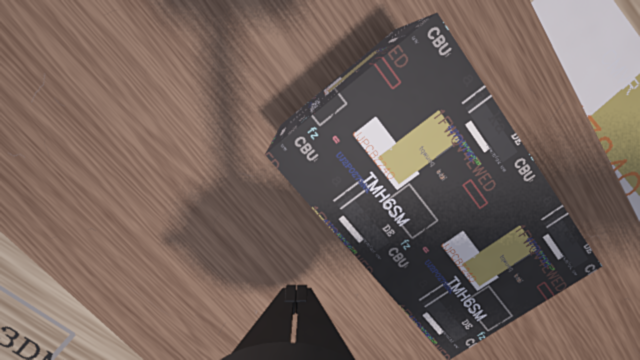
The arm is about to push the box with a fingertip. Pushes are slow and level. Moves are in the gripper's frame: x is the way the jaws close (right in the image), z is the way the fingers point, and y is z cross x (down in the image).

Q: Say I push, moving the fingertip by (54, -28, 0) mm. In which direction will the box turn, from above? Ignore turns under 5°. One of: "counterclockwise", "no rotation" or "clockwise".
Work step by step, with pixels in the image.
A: The push goes from (297, 290) to (402, 241).
In the image, it goes mostly right.
The center of mass is at (420, 186). Projected to the push's height, it's at (429, 197).
The push's line passes below the center of mass.
Pushing right, below the center of mass, turns it counterclockwise.
Answer: counterclockwise

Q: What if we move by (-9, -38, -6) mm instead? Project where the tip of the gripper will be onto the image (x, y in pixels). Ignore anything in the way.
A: (274, 230)

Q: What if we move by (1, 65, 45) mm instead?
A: (303, 332)

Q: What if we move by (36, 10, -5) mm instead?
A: (365, 311)

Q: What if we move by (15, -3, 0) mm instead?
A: (325, 285)
